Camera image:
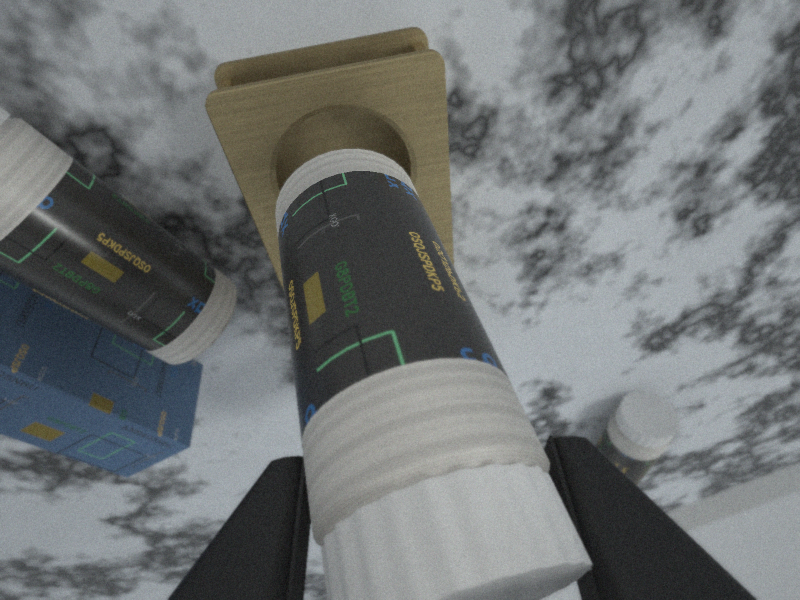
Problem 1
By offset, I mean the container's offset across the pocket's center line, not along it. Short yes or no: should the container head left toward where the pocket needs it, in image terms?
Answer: No
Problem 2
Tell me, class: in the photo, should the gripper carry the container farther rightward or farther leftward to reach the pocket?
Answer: It should carry it farther rightward.
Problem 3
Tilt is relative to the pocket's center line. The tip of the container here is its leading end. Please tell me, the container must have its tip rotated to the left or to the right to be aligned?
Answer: To the right.
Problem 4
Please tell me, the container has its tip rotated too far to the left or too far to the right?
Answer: Too far to the left.
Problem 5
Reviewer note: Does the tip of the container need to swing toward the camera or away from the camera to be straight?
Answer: The tip needs to swing 2° away from the camera.
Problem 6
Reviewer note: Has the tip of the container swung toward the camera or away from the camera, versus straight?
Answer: The tip has swung 2° toward the camera.
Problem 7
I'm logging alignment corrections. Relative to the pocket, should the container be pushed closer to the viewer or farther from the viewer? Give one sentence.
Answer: It should be pushed farther from the viewer.
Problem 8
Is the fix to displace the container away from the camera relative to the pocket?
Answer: Yes
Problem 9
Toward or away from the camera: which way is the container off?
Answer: Toward the camera
